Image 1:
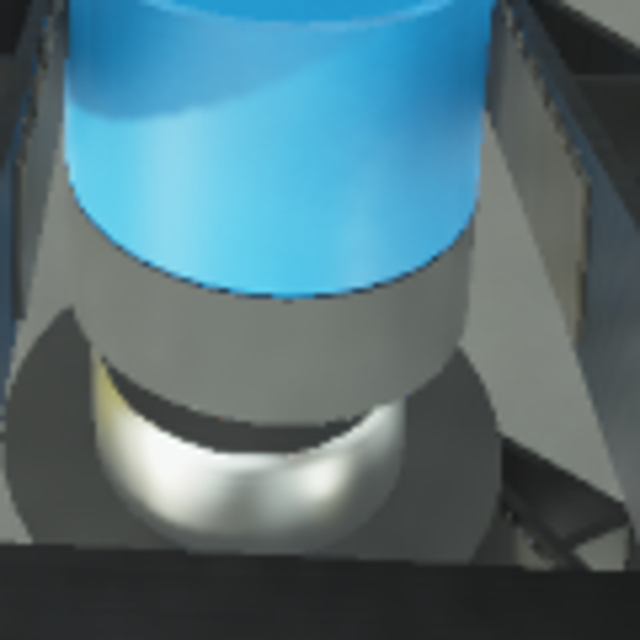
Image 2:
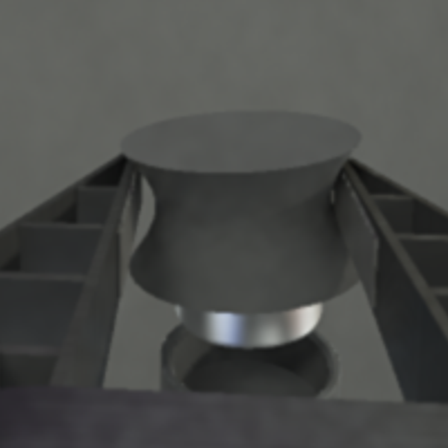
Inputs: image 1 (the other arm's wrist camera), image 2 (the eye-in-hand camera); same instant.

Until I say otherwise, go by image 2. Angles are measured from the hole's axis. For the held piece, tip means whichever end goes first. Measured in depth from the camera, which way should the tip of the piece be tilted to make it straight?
Away from the camera

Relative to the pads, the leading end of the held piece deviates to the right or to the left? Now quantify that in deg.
Right, 4.2 degrees

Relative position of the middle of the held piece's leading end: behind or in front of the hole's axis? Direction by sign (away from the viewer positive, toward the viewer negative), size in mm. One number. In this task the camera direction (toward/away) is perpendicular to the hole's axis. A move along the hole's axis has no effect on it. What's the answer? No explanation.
2.9

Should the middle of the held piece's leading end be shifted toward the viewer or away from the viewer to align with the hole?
Toward

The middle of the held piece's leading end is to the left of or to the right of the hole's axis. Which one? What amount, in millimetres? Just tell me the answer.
Left, 0.4 mm

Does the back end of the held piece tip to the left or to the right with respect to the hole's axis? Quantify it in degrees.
Left, 4.5 degrees
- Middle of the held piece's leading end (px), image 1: [248, 333]
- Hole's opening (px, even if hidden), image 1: [266, 282]
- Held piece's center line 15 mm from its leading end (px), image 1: [248, 452]
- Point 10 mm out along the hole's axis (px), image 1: [262, 372]
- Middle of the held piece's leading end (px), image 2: [248, 311]
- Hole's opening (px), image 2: [249, 355]
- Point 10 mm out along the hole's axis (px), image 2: [250, 309]
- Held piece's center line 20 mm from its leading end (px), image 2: [243, 216]
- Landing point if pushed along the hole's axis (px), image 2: [247, 346]
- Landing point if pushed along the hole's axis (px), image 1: [251, 262]

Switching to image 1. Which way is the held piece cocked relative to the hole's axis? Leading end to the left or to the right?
Left

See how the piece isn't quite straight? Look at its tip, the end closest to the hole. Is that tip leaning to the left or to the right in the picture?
Left
